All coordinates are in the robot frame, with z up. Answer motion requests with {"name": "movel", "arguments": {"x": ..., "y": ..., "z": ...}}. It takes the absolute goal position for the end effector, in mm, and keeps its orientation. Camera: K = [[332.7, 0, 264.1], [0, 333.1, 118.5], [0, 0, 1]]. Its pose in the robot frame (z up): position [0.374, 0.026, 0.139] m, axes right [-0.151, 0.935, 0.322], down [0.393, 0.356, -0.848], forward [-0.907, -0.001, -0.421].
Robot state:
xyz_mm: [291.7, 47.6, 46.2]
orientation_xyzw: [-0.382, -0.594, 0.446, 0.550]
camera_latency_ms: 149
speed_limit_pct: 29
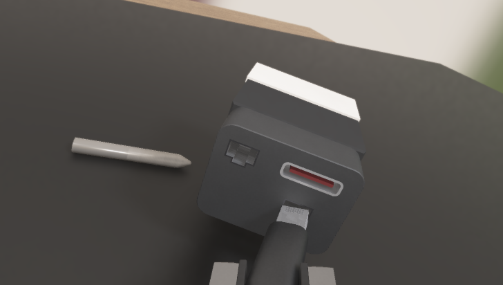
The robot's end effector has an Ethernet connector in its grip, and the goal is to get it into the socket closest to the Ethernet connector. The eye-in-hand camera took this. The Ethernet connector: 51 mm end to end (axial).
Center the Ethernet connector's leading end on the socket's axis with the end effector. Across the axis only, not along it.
{"name": "movel", "arguments": {"x": 291.7, "y": 47.6, "z": 47.1}}
